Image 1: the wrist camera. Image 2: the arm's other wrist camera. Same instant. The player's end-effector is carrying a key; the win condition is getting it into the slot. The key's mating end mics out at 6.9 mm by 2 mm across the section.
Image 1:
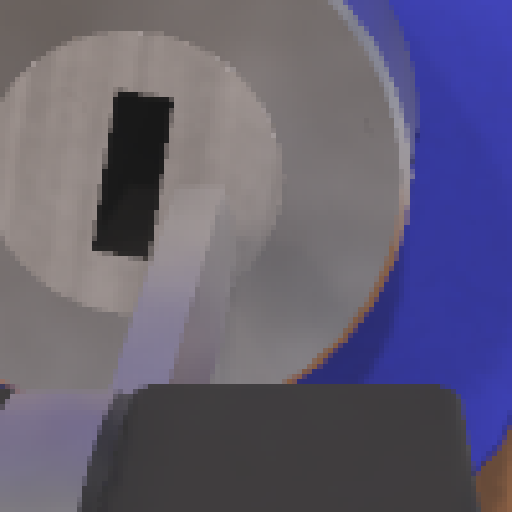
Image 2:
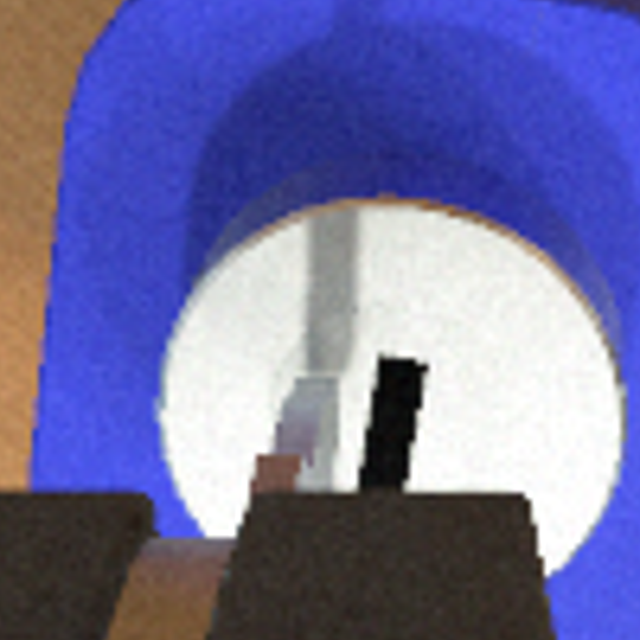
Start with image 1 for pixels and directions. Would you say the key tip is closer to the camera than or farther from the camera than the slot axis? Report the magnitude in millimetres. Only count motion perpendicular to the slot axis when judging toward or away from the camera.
1.0 mm farther
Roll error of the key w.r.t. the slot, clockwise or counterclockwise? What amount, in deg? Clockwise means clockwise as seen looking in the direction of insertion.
11° counterclockwise
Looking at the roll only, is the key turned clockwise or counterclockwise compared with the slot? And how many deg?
11° counterclockwise
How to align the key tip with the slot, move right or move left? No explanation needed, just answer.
left
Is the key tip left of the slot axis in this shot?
no
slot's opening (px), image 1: [132, 175]
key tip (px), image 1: [210, 240]
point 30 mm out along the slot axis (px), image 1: [14, 491]
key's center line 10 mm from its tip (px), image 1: [184, 333]
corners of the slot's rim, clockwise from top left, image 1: [115, 88], [174, 98], [149, 260], [91, 250]
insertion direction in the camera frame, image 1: [0.00, -0.42, 0.91]
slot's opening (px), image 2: [392, 425]
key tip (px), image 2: [318, 395]
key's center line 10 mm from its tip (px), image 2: [296, 478]
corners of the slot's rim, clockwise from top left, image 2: [378, 353], [429, 362], [405, 496], [355, 487]
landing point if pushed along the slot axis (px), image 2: [321, 382]
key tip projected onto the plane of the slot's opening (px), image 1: [214, 225]
